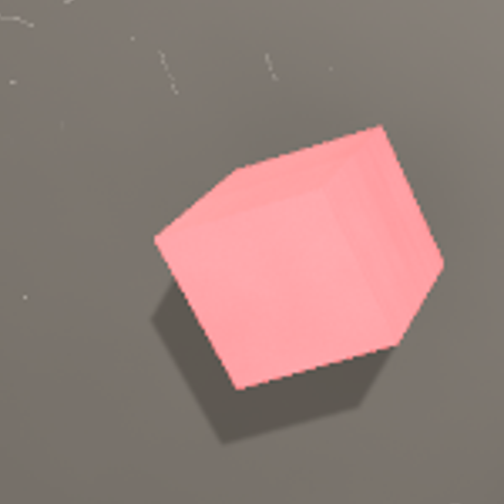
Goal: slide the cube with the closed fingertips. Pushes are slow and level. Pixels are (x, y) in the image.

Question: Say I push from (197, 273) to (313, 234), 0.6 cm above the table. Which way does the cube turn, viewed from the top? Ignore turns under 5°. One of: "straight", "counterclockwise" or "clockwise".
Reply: straight

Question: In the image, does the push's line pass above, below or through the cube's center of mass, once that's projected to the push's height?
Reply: Through it
